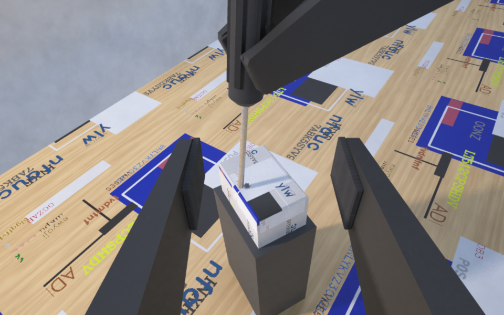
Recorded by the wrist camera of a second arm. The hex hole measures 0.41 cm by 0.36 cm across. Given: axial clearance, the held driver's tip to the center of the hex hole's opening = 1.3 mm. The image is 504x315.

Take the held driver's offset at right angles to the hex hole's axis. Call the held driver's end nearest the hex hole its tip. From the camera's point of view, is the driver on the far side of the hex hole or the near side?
The near side

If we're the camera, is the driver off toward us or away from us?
toward us

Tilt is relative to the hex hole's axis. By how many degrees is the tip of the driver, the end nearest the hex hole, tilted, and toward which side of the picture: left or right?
6.8° to the left

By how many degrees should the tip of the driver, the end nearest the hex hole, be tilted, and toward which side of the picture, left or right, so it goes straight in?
6.8° to the right

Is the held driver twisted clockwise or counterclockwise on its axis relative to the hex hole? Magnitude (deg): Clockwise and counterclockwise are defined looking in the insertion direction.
Hard to tell from this view: somewhere between 18.0° clockwise and 36.0° counterclockwise. A closer look or another angle would help.

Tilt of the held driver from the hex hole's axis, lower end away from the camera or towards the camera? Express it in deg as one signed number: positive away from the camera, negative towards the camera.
-5.3

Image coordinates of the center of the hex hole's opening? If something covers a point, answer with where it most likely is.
(247, 185)

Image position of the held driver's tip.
(240, 187)

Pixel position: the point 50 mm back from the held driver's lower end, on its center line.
(244, 110)

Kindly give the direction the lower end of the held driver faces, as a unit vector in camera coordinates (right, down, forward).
[-0.06, 0.77, 0.63]

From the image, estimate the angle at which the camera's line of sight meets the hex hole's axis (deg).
40.2°

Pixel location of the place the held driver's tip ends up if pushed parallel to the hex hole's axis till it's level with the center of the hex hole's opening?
(240, 188)
